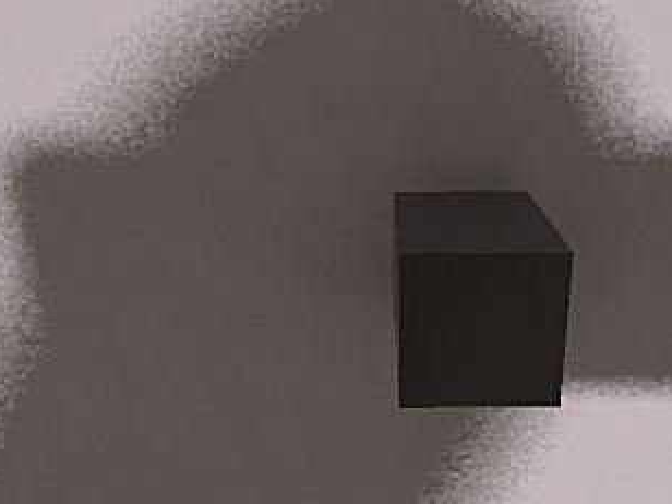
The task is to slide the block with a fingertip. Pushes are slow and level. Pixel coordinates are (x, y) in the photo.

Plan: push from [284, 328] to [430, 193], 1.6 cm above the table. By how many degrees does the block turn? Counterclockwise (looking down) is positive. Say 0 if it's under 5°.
-37
